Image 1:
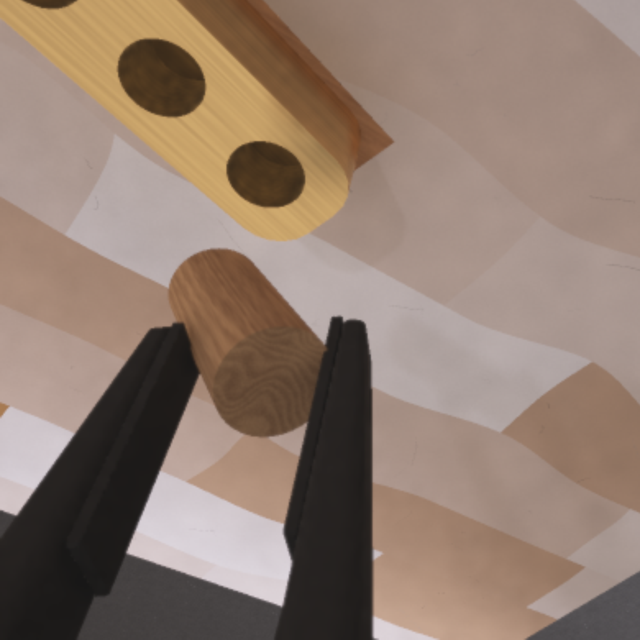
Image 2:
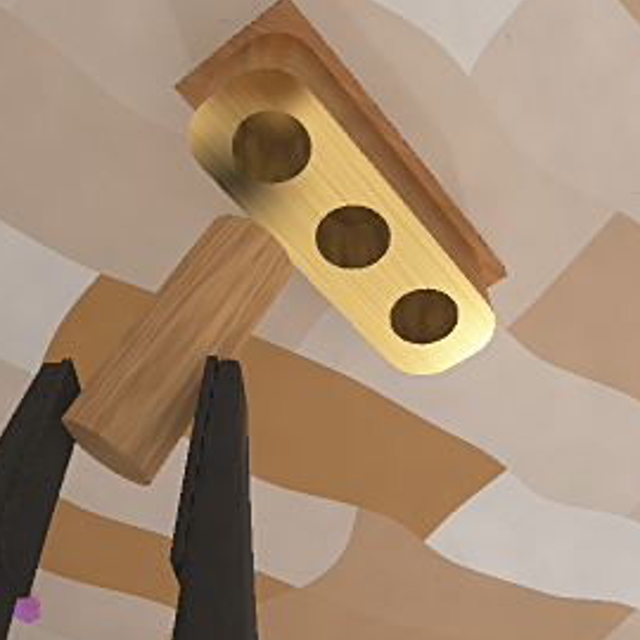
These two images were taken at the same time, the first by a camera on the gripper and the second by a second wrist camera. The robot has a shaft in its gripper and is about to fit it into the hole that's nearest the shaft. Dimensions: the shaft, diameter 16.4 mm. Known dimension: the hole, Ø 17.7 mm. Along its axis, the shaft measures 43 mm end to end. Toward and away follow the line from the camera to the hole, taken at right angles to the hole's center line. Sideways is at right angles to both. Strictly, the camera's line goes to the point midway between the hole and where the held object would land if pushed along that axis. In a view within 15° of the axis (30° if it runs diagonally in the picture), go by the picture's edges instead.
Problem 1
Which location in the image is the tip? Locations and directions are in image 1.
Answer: (216, 291)

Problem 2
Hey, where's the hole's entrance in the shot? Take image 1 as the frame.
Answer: (266, 175)

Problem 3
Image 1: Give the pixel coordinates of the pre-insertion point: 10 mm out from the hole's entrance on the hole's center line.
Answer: (256, 197)

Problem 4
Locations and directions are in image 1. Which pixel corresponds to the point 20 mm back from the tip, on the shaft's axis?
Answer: (240, 327)

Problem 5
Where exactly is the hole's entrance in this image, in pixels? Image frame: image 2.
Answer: (271, 147)

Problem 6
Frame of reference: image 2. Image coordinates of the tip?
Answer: (250, 250)

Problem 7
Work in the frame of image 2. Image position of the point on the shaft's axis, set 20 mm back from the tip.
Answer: (186, 337)

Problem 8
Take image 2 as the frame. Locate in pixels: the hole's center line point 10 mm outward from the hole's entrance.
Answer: (267, 167)

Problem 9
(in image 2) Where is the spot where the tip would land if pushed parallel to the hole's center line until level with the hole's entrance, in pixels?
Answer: (271, 146)

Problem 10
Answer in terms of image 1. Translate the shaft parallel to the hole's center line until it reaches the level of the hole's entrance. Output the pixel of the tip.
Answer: (266, 176)

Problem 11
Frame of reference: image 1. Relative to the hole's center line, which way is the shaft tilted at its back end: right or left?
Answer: right

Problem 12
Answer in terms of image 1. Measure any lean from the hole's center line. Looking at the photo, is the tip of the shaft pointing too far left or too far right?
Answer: It's pointing too far left.

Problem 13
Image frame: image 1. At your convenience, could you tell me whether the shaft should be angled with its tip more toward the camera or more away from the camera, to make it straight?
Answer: Toward

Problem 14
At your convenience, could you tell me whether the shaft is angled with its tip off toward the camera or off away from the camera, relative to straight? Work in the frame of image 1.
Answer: Away

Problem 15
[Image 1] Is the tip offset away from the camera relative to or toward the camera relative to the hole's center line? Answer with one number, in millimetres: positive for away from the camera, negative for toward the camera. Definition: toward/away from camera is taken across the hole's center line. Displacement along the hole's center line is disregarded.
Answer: 0

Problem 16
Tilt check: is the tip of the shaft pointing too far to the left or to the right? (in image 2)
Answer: right
